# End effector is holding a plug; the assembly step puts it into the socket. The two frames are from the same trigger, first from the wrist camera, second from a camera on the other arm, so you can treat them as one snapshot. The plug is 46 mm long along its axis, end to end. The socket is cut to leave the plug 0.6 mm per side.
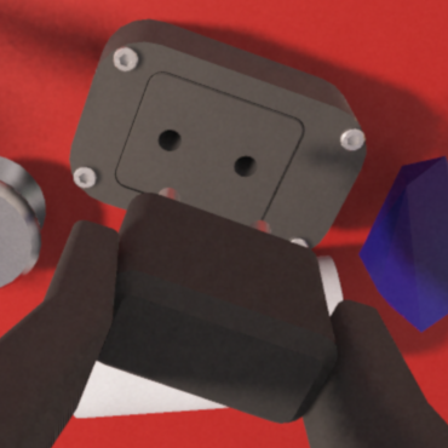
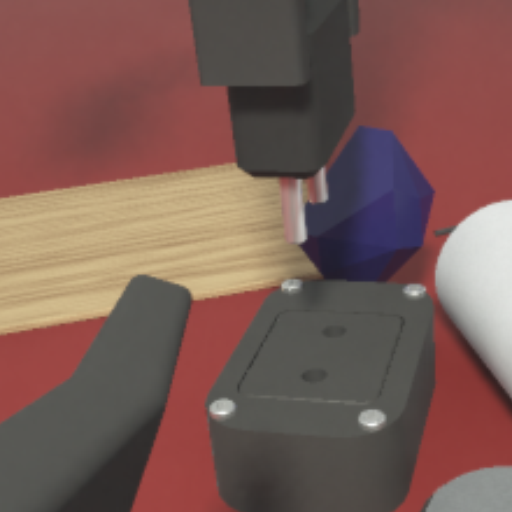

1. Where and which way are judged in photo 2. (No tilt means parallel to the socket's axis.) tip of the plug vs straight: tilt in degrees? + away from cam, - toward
+3°

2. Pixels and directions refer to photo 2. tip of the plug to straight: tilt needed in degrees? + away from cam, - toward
-3°

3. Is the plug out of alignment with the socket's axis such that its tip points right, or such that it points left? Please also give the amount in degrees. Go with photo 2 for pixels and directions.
1° right

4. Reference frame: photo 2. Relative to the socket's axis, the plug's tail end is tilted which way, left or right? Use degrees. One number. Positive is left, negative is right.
+1

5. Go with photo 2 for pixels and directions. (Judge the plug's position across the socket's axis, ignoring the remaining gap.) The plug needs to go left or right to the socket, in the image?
Right

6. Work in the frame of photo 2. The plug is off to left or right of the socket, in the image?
Left

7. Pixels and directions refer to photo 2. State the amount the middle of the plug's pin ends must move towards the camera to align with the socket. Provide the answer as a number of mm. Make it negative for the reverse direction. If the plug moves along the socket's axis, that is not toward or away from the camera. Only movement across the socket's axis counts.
0

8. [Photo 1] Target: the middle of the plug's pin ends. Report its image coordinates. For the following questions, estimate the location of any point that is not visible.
(214,212)

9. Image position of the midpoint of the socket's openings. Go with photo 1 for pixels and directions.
(207,153)

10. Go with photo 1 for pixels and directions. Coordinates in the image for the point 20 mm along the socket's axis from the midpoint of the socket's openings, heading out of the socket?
(210,191)

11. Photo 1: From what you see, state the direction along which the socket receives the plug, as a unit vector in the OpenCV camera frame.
[0.04, -0.44, 0.89]

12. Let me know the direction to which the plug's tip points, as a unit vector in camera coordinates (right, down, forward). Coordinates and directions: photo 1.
[0.09, -0.43, 0.90]

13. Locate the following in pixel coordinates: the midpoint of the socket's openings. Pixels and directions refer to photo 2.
(324,352)

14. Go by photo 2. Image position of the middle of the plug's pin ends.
(307,220)

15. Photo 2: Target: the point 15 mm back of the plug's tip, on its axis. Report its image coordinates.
(300,152)

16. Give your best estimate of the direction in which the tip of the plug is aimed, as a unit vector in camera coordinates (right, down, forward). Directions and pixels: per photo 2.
[0.08, 0.88, 0.47]

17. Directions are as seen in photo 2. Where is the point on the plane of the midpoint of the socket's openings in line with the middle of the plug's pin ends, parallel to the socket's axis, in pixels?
(318,352)

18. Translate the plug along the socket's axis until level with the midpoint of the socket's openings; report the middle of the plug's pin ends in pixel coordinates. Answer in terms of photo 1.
(210,148)
